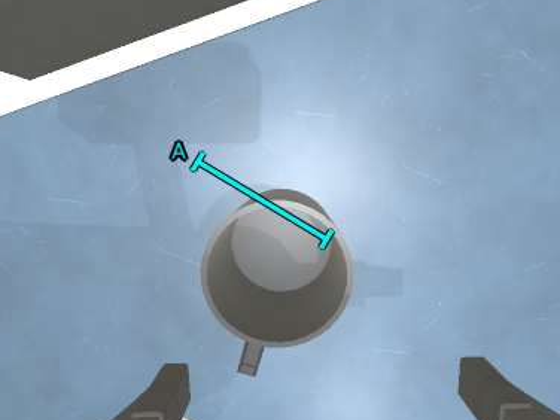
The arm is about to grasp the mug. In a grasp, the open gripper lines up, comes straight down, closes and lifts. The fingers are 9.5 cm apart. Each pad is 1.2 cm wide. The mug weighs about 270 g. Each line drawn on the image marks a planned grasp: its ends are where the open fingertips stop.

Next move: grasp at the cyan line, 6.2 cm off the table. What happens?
A finger hits the mug on the way in.
